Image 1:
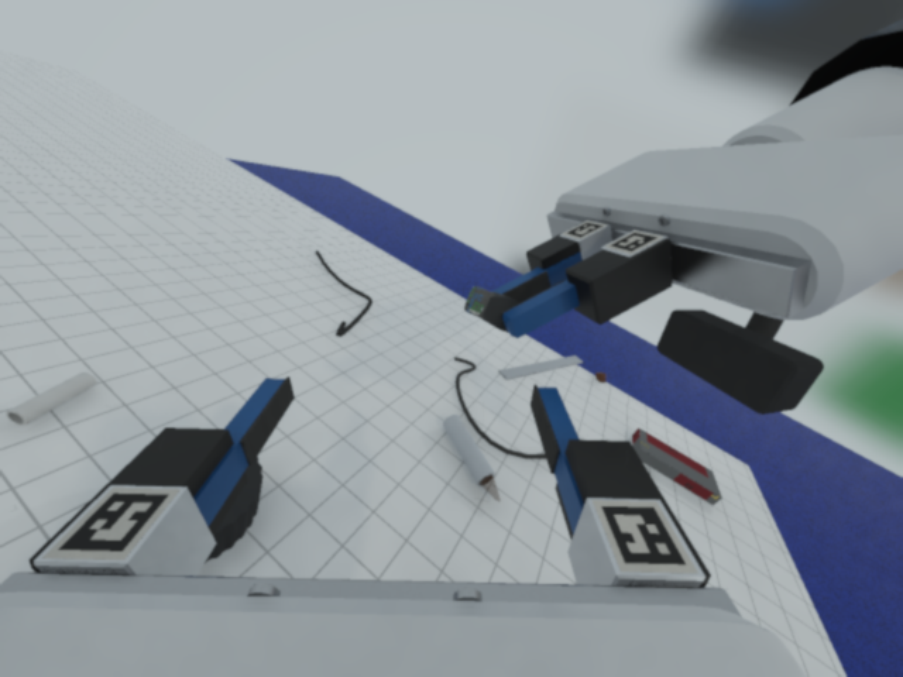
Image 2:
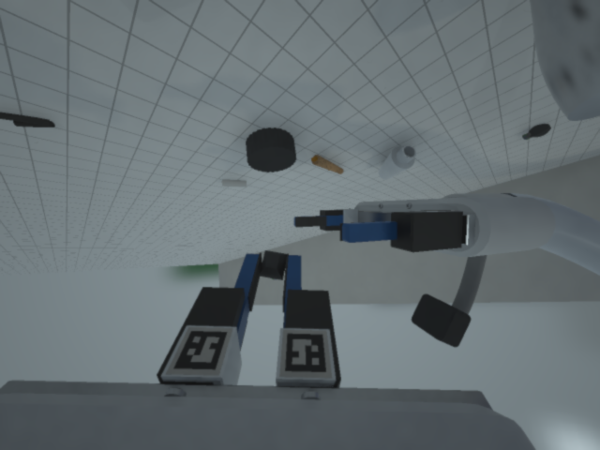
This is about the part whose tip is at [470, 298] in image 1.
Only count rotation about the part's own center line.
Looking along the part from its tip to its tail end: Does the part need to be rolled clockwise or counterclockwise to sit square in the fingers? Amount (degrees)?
8° clockwise
